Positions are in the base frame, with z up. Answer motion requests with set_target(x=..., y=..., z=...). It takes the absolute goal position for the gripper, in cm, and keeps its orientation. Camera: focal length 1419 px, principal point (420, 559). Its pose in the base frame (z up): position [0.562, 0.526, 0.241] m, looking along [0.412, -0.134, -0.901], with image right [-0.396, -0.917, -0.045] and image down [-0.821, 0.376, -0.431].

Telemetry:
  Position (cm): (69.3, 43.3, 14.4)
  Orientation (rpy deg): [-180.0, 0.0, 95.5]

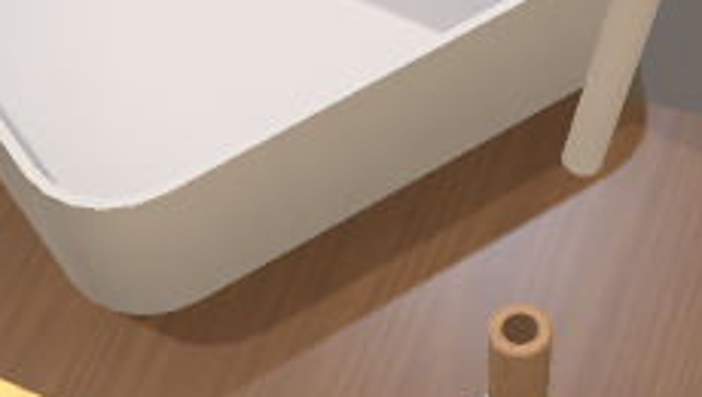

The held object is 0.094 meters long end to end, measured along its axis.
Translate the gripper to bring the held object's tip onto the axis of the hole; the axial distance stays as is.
set_target(x=68.9, y=44.5, z=14.4)
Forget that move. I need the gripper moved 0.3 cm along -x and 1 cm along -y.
set_target(x=69.0, y=42.3, z=14.4)
